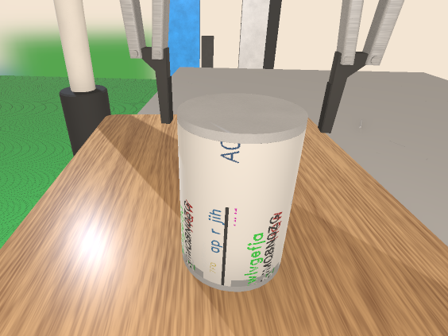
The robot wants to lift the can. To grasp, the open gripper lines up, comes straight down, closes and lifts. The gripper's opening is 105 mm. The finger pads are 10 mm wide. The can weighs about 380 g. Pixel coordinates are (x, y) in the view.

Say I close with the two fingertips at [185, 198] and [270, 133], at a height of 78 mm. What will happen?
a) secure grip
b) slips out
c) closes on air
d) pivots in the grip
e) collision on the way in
a
